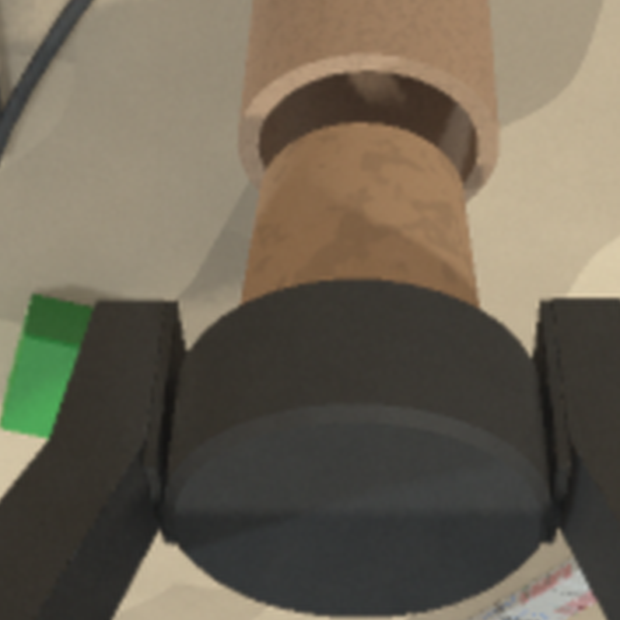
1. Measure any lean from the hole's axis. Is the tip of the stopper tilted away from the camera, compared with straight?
Yes
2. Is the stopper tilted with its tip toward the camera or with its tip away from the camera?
It's tilted 7° with its tip away from the camera.
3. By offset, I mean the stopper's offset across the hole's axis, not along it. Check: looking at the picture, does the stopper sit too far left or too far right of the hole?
Too far left
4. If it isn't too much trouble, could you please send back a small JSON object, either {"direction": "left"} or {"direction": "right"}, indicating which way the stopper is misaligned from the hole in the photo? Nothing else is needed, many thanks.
{"direction": "left"}
